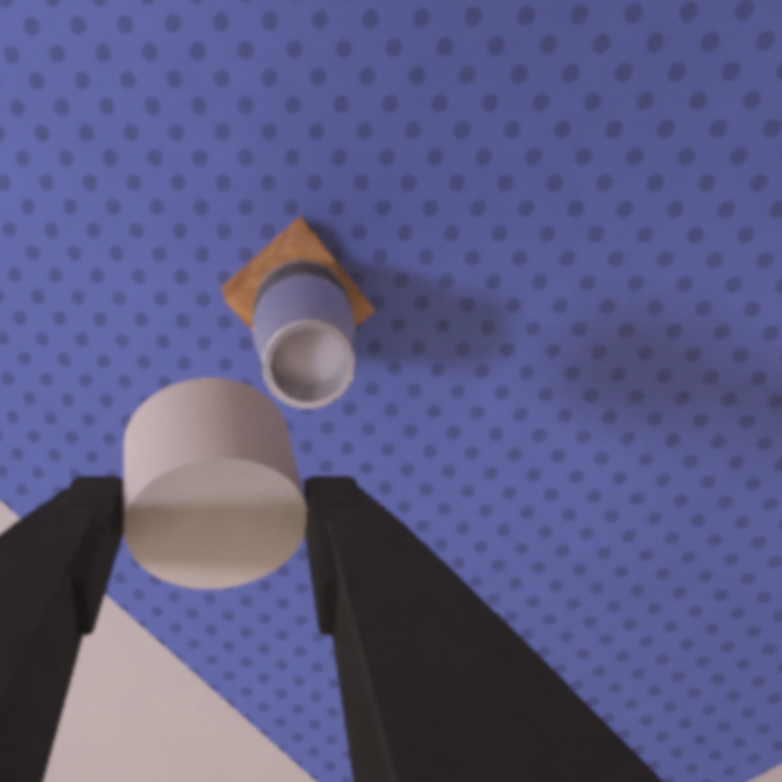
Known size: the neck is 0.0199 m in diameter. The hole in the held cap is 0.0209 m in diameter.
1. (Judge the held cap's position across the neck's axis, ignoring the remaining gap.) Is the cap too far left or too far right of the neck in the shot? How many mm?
Left, 18.4 mm

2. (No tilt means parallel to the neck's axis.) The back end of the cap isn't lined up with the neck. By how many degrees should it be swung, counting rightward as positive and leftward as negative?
-7°

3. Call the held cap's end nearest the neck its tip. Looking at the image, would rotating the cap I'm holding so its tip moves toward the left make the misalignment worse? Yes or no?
Yes

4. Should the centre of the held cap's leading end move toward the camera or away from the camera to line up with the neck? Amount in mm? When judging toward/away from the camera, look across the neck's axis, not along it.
4.9 mm away

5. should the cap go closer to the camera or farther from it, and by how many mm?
farther from the camera, 4.9 mm

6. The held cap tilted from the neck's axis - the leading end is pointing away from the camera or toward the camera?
Toward

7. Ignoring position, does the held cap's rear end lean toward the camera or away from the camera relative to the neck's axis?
Away
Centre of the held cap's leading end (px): (206, 445)
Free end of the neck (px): (308, 366)
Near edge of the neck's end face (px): (310, 320)
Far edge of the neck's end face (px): (307, 409)
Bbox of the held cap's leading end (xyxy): [124, 377, 288, 505]
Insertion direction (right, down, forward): [0.02, -0.51, 0.86]
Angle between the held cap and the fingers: 19°
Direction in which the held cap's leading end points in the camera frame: [-0.11, -0.70, 0.71]
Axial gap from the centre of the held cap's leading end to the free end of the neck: 49.2 mm
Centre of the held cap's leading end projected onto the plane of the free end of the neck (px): (221, 344)
